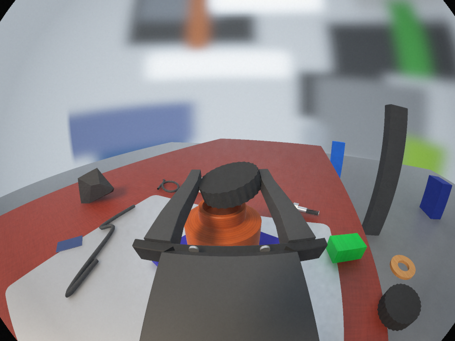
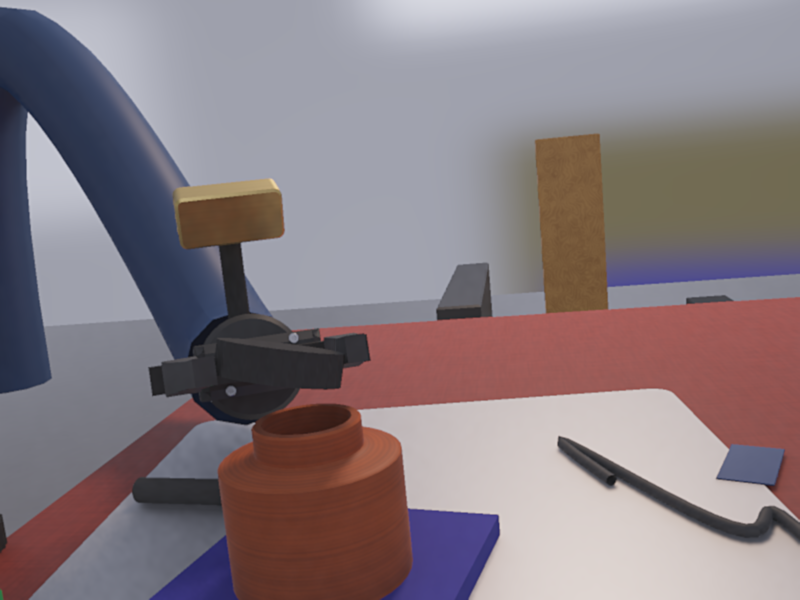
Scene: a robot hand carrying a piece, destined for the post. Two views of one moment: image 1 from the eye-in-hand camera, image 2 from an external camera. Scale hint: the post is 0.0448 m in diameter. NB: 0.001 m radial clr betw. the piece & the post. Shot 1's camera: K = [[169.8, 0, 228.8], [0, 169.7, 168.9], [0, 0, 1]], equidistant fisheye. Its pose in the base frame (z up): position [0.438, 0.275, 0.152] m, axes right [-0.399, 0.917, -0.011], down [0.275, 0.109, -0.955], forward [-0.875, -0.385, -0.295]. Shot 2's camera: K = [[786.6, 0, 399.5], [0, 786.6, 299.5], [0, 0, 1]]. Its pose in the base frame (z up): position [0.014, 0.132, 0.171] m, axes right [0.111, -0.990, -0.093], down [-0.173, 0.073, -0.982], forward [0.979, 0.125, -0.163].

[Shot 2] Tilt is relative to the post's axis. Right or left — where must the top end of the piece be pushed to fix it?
It must be pushed to the left.

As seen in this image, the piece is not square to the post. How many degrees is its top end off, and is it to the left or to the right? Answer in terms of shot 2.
14 degrees, to the right

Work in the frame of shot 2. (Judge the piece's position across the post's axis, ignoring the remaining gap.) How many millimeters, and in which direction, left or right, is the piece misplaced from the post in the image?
9.7 mm, left

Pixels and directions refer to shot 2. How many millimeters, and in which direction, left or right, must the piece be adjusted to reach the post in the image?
9.7 mm, right

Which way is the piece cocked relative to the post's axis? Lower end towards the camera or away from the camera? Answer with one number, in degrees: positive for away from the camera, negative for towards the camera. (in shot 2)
-9

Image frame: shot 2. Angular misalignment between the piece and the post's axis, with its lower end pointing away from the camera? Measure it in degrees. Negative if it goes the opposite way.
-9

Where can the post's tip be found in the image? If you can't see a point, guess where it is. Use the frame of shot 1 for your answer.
(222, 204)

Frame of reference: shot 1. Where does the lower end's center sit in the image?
(232, 189)

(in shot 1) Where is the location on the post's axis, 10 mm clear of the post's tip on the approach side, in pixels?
(221, 194)

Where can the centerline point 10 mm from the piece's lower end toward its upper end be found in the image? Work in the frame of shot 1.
(228, 179)

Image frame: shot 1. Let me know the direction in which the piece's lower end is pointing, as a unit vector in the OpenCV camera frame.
[0.27, 0.88, 0.39]

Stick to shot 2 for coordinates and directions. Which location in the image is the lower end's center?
(277, 380)

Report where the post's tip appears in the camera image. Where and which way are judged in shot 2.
(306, 419)

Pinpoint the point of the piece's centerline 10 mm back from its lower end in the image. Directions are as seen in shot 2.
(280, 355)

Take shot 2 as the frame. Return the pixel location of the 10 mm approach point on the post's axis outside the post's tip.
(303, 395)

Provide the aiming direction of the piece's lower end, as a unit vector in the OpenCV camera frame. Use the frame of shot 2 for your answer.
[-0.13, 0.99, -0.03]

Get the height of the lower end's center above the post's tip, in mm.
17.2 mm

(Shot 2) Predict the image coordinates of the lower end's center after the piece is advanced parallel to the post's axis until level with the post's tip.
(282, 420)

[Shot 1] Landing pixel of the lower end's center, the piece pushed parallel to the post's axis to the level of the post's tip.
(232, 206)

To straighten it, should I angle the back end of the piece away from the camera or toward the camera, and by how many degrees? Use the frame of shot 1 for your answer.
Away from the camera, 7 degrees

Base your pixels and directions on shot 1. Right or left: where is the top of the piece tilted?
left
